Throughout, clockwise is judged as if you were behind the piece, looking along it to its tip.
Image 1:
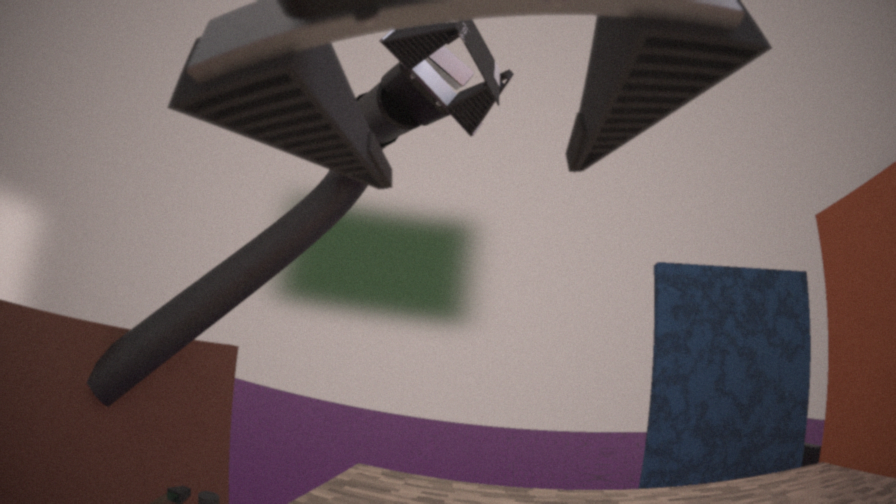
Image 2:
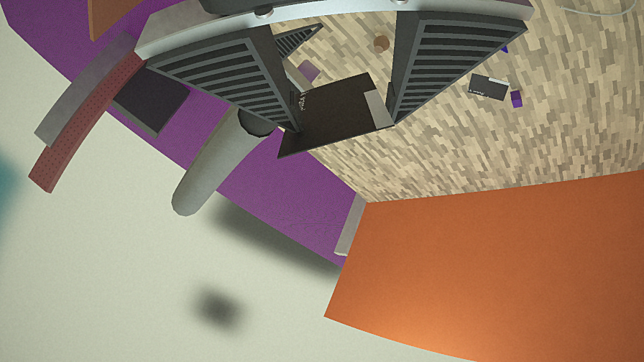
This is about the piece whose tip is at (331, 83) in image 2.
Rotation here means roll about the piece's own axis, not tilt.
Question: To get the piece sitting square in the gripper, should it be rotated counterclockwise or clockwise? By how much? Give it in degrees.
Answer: clockwise, 12°
